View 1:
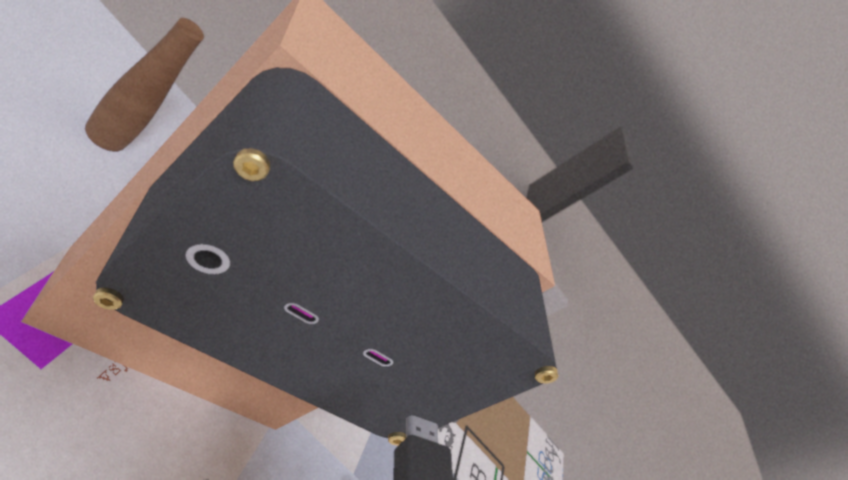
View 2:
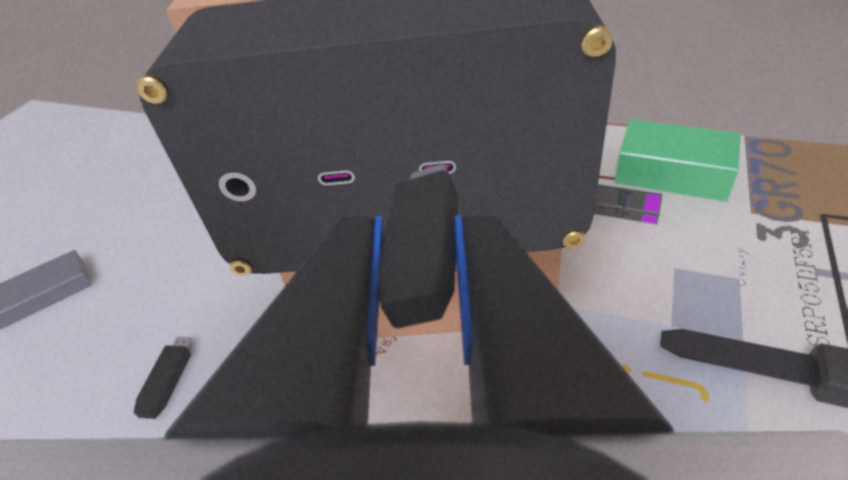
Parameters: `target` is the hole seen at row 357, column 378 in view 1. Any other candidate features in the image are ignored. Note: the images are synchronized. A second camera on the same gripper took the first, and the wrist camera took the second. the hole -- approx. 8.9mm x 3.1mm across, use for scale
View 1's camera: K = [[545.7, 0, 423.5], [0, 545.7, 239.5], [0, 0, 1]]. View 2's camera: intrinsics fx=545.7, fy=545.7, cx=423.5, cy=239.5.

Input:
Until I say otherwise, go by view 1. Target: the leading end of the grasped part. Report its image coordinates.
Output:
(422, 421)

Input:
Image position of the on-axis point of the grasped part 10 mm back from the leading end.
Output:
(422, 460)

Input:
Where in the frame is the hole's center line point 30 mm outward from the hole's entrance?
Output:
(370, 460)

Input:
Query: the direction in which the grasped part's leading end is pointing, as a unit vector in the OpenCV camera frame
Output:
[-0.02, -0.61, 0.79]

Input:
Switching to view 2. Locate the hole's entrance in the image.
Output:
(437, 168)

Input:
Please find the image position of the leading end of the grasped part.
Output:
(429, 172)

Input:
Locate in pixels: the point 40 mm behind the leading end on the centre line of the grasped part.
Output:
(412, 307)

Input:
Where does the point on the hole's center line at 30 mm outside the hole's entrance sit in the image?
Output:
(441, 245)

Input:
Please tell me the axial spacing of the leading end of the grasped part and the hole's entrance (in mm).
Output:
26.3 mm

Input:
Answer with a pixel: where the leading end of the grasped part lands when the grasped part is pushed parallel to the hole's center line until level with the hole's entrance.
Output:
(426, 108)

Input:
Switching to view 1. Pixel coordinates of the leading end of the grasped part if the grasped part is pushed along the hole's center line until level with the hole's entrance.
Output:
(422, 330)

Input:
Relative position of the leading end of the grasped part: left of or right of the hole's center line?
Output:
Right

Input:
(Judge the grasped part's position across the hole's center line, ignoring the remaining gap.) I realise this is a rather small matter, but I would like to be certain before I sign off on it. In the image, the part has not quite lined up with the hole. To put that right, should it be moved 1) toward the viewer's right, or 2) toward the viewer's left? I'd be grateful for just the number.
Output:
2

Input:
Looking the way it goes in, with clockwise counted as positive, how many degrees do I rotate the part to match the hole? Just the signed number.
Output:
+15.5

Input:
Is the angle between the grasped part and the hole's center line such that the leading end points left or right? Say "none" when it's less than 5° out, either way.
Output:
none

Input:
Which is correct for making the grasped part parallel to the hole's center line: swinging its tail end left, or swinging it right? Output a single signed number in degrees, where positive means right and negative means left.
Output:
-0.9

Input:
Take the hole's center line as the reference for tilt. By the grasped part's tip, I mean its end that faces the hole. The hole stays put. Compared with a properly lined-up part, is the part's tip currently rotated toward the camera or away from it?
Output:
The tip is rotated 7.0° away from the camera.

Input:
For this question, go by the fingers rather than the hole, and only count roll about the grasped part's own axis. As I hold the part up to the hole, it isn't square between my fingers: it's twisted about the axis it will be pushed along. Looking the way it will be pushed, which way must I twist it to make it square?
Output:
Clockwise

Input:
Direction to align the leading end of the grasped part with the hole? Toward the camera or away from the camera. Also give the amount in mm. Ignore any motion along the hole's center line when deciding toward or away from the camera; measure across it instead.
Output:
Away, 13.9 mm

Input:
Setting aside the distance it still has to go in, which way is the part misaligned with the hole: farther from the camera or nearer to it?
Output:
Nearer

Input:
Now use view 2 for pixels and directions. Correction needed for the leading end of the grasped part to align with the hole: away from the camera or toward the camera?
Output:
Away

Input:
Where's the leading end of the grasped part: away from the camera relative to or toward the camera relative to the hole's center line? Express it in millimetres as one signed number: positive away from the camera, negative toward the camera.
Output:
-18.4

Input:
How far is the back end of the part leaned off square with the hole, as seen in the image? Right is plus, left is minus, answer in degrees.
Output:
-4.5°

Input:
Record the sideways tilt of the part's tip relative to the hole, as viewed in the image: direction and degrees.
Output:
Right, 4.5°
